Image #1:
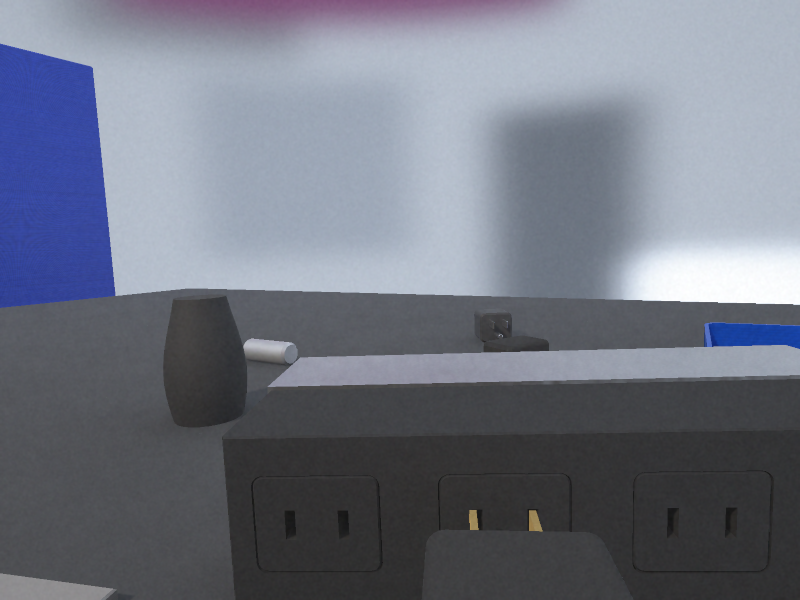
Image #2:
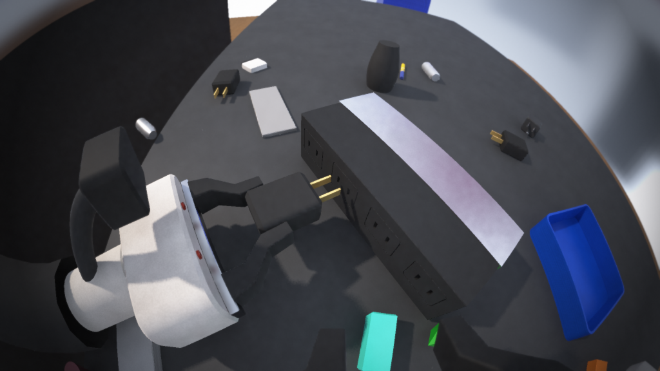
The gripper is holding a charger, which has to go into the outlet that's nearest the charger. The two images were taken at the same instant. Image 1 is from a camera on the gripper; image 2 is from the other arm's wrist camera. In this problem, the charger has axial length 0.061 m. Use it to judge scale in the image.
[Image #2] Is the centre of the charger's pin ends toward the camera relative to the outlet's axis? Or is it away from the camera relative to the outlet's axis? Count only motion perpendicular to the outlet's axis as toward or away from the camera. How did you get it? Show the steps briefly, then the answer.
Image #2: leading end at (335, 184), outlet at (343, 186)
Image #1: leading end at (502, 523), outlet at (505, 524)
Let g be the gap along the axis, d the offset away from image #2's camera, and s the offset downward in image #2
s ≈ -3.2 mm
In image #2 it looks 4.5 mm out along the axis: 0.9 g + 0.43 d = 4.5
In image #1 it looks -0.5 mm across the axis (right is positive): -0.69 d + 0.72 s = -0.5
Solving: g = 6.2 mm, d = -2.6 mm
=> toward

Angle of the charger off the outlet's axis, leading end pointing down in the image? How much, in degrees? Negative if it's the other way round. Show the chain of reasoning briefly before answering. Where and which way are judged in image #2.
Leading end at (335, 184)
50 mm back along its center line: (268, 212)
If it were straight, that would be at (270, 214)
The difference has a component of 2.6 px up in the image
At about 1.57 px/mm, that's 2.6 / 1.57 = 1.7 mm
Its tail end leans asin(1.7 / 50) = 2° that way, so its leading end points down in the image
=> 2

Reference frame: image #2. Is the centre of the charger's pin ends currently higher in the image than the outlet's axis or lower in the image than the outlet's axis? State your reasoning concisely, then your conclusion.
Leading end at (335, 184), outlet at (343, 186)
Gap along the axis ≈ 6.2 mm
Pushed straight in, it lands at (342, 181)
Its miss has a component of 4.4 px up in the image
Scale that way ≈ 1.4 px/mm
Offset = 4.4 / 1.4 = 3.1 mm
=> higher

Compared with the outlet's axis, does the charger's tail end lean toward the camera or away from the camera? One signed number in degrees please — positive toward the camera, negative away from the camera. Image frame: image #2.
-1

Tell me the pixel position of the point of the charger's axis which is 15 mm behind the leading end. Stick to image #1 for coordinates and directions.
(510, 566)

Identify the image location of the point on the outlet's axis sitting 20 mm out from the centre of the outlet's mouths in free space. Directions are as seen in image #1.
(520, 581)

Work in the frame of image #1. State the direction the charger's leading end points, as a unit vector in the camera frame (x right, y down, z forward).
[0.09, -0.11, 0.99]

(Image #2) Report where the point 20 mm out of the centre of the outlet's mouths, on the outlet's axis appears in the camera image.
(319, 197)

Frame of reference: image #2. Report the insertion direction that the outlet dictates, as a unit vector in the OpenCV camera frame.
[0.83, -0.37, 0.42]

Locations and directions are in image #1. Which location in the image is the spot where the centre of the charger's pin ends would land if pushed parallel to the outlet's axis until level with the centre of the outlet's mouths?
(498, 508)
